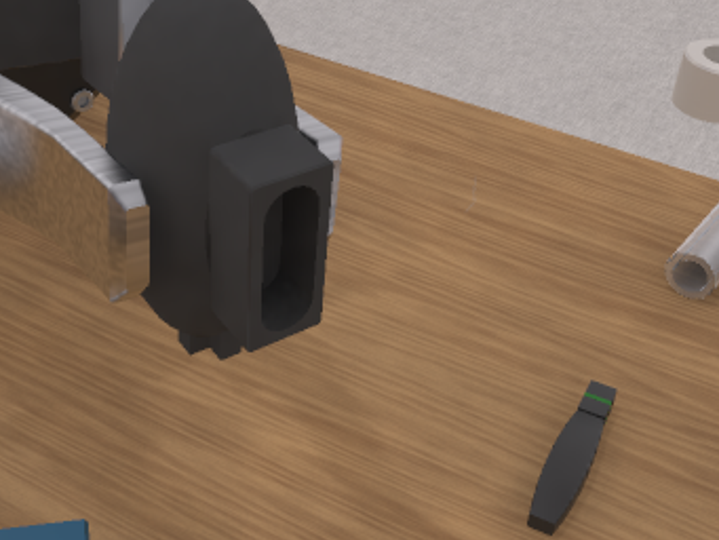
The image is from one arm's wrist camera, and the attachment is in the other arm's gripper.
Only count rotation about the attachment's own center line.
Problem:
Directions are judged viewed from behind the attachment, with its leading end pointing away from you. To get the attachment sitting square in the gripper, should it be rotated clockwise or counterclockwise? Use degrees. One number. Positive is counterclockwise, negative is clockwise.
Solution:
6

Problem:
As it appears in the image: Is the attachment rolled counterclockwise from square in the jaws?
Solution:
yes
